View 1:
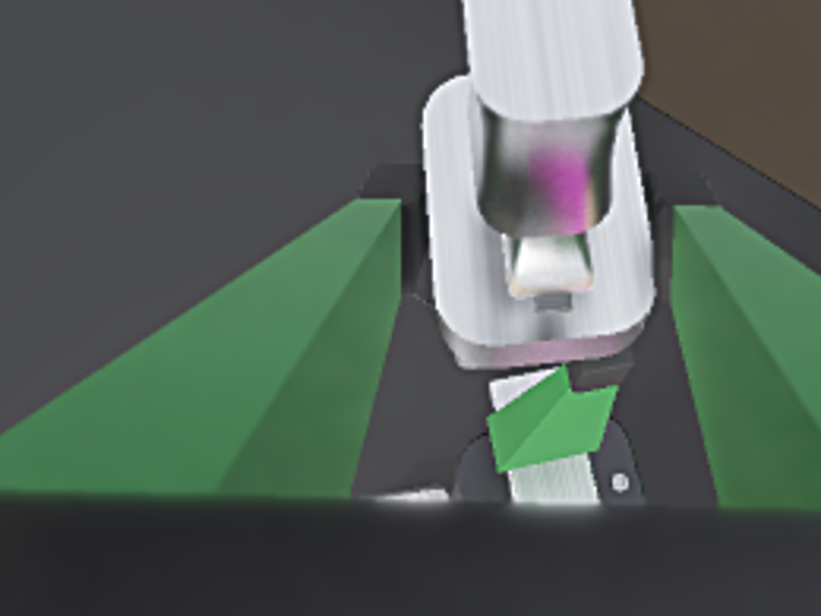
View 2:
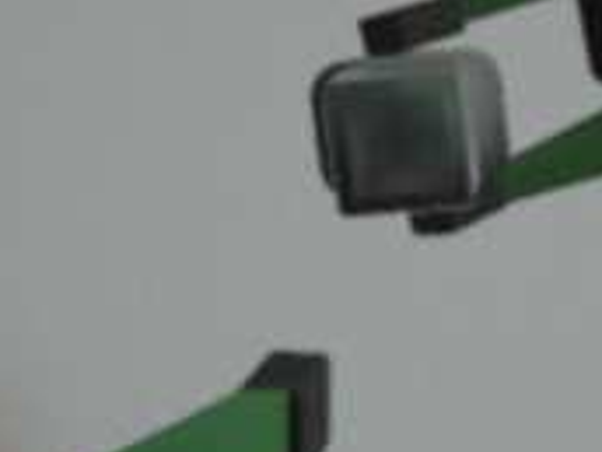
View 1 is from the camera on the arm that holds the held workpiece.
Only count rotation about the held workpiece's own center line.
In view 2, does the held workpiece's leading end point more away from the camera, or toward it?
toward
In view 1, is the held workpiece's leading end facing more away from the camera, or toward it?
away
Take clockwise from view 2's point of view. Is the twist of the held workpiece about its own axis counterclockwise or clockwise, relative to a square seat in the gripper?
clockwise
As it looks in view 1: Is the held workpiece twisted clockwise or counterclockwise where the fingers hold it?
counterclockwise
